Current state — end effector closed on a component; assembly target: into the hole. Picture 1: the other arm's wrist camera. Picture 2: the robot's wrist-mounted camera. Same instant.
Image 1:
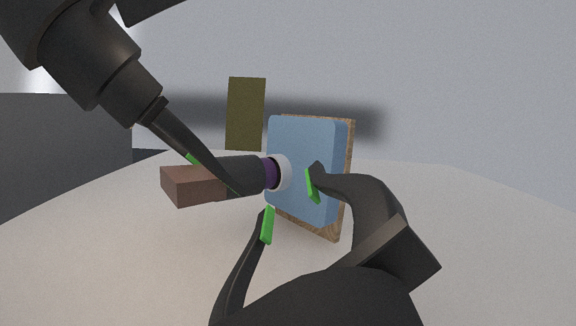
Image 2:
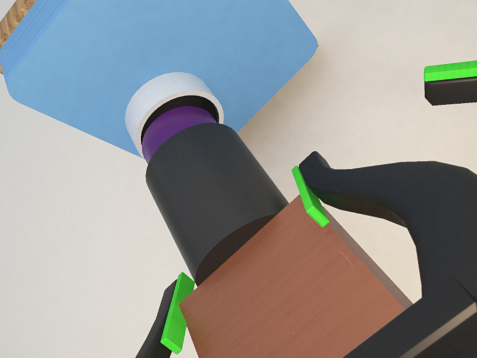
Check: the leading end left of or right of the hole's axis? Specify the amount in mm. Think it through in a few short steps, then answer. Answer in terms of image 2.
Leading end at [178, 137], hole at [181, 130]
Gap along the axis ≈ 1.4 mm
Pushed straight in, it lands at [177, 135]
Its miss has a component of 5.8 px left
Scale that way ≈ 2.49 px/mm
Offset = 5.8 / 2.49 = 2.3 mm
=> 2.3 mm left
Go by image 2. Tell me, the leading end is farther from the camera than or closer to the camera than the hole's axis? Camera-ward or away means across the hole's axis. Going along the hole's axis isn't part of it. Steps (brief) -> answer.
Image 2: leading end at [178, 137], hole at [181, 130]
Image 1: leading end at [267, 173], hole at [270, 173]
Let g be the gap along the axis, d the offset away from image 2's camera, and s the offset to the right in image 2
s ≈ -2.3 mm
In image 2 it looks 1.6 mm out along the axis: 0.72 g + 0.7 d + 0.01 s = 1.6
In image 1 it looks -0.7 mm across the axis (down is positive): 0.78 d + 0.62 s = -0.7
Solving: g = 1.3 mm, d = 0.9 mm
=> Farther
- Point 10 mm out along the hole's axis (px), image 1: [262, 174]
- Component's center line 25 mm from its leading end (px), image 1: [246, 175]
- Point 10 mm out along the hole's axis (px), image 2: [191, 146]
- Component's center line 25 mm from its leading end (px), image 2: [204, 179]
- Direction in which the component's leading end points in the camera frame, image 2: [-0.46, -0.68, 0.57]
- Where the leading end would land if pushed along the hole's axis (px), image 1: [268, 172]
